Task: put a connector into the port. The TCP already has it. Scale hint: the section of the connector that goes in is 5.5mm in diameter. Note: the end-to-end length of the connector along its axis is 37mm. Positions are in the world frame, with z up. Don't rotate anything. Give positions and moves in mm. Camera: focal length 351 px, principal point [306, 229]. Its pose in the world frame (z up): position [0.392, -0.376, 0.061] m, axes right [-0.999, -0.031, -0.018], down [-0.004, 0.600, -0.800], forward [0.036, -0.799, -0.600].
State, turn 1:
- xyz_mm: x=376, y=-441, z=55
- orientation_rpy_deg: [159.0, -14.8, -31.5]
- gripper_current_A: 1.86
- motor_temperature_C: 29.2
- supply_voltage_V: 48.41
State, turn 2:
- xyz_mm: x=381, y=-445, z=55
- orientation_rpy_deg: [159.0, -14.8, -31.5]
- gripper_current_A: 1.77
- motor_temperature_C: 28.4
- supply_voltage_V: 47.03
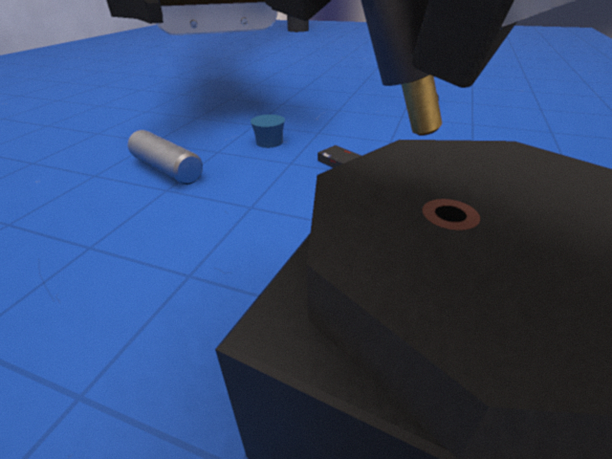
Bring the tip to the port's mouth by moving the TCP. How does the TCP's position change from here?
x=-4, y=10, z=-12

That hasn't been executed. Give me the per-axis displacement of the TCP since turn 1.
x=5, y=-4, z=0

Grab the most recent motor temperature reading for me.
28.4 C
